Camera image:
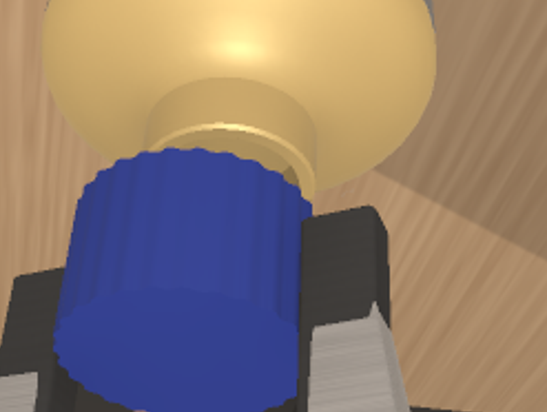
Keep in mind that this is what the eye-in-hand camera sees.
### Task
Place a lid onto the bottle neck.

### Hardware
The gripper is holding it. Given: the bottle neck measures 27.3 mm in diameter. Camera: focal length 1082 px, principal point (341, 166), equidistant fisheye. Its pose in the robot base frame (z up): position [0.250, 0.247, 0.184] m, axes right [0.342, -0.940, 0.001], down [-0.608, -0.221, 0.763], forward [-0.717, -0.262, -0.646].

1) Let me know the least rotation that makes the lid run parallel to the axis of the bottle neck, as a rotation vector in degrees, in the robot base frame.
[0, 0, 0]
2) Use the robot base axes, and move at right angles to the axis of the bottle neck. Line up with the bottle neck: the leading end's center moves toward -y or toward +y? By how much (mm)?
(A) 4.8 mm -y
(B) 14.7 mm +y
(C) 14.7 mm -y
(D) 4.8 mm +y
A
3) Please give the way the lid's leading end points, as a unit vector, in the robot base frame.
[0.00, 0.00, -1.00]
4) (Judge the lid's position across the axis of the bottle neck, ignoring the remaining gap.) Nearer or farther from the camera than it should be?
nearer
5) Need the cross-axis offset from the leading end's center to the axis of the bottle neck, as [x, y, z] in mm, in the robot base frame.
[-4.1, -4.8, 0.0]
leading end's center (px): (196, 227)
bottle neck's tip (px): (226, 186)
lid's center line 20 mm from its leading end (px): (184, 348)
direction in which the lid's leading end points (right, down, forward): [0.00, -0.76, 0.64]
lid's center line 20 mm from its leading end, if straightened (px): (184, 348)
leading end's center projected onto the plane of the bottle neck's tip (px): (203, 162)
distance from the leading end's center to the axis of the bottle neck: 6.3 mm
